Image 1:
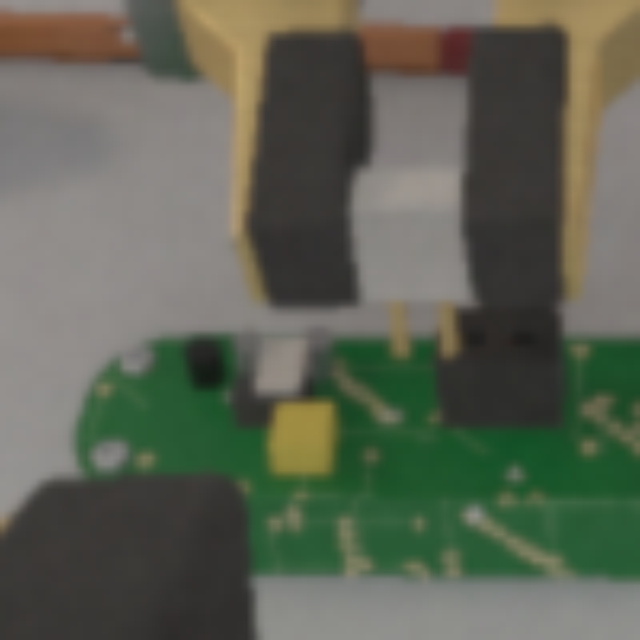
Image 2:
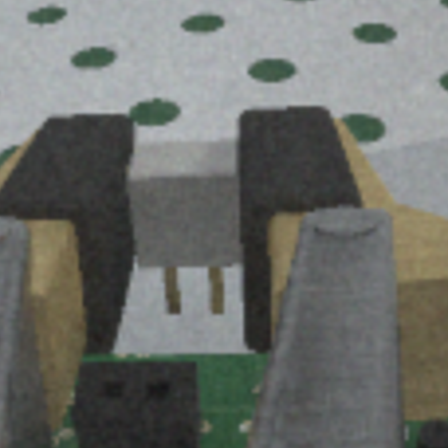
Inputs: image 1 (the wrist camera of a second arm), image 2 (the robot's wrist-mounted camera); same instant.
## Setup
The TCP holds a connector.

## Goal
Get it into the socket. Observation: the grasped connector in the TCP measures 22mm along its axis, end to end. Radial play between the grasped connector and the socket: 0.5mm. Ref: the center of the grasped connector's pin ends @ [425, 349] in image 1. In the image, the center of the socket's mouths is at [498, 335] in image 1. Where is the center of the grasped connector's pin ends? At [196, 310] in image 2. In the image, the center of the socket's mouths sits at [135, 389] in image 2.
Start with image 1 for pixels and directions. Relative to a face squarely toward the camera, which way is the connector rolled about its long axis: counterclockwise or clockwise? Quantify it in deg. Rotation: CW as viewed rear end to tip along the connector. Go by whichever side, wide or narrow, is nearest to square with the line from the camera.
Unclear from this view: somewhere between 20° clockwise and 17° counterclockwise. A closer look or another angle would help.
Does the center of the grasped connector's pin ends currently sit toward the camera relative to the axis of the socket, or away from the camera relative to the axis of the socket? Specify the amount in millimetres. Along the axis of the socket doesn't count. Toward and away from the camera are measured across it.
Toward, 6.9 mm
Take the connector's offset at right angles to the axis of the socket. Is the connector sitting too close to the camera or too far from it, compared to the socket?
Too close
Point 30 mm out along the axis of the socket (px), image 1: [482, 115]
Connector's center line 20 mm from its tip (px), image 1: [409, 201]
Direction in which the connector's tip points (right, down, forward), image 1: [0.07, 0.75, 0.66]
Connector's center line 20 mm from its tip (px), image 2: [184, 171]
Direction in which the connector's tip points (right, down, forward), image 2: [0.07, 0.88, 0.47]
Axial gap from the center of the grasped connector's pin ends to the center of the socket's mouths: 5.2 mm
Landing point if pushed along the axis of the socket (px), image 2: [198, 340]
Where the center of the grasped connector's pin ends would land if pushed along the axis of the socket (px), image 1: [429, 384]
